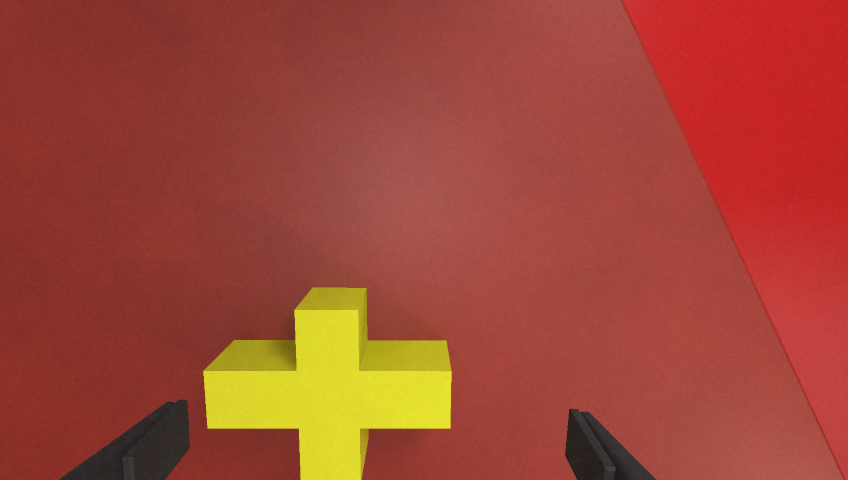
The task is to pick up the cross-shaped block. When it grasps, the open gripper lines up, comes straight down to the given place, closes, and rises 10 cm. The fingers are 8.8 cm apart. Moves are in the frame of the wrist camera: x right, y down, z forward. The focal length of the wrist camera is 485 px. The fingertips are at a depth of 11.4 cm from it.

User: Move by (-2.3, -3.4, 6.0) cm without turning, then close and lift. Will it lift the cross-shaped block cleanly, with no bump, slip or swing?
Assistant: No.

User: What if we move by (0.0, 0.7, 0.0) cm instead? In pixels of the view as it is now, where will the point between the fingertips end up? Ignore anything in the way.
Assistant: (379, 457)
